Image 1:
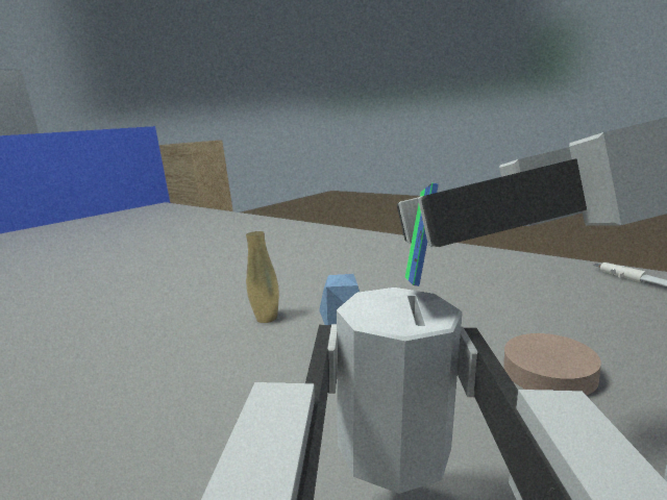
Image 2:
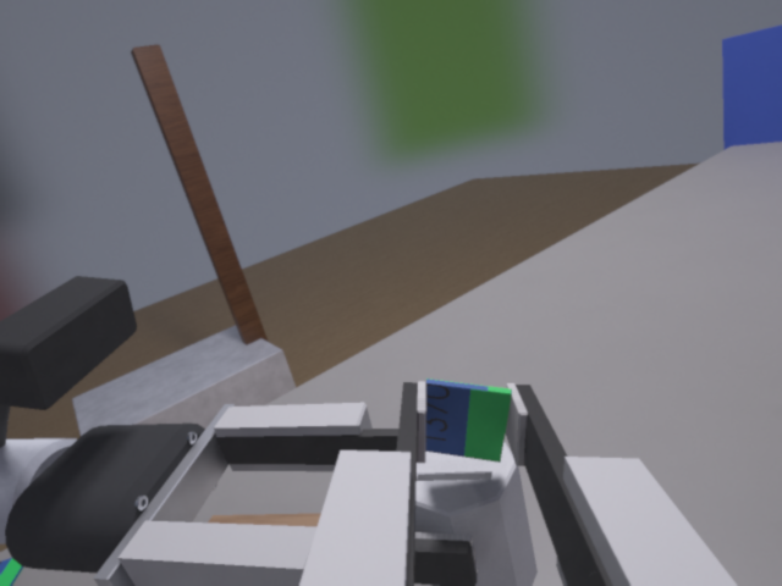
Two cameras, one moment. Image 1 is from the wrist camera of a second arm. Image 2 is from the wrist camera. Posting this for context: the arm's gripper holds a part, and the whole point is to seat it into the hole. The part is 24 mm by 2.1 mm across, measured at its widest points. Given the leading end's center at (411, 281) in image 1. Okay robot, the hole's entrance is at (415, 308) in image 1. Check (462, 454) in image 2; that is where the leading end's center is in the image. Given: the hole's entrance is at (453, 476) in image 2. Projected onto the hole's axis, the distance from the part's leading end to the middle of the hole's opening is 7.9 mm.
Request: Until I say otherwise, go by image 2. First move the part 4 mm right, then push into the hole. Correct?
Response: No. That move goes the wrong way. Swing the part's back end 11 deg left and 13 deg farther from the camera, pivoting on its leading end. Move the part 4 mm left. Then slide it straight in.
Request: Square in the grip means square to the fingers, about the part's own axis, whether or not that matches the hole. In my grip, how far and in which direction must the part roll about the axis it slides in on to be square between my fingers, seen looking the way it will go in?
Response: 8° counterclockwise
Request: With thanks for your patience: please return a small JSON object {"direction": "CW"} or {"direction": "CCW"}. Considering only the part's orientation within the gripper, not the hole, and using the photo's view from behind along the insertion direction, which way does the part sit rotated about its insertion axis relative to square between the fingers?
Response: {"direction": "CW"}
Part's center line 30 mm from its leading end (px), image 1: (427, 193)
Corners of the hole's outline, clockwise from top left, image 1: (407, 294), (415, 295), (425, 325), (416, 325)
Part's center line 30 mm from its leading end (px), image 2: (468, 390)
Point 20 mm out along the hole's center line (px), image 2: (441, 428)
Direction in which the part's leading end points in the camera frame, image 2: [0.03, 0.80, 0.60]
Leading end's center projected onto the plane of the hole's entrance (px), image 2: (466, 472)
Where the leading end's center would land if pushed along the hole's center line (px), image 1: (410, 303)
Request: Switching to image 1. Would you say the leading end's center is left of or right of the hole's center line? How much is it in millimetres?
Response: Left, 2 mm
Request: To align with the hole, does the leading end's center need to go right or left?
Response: Right
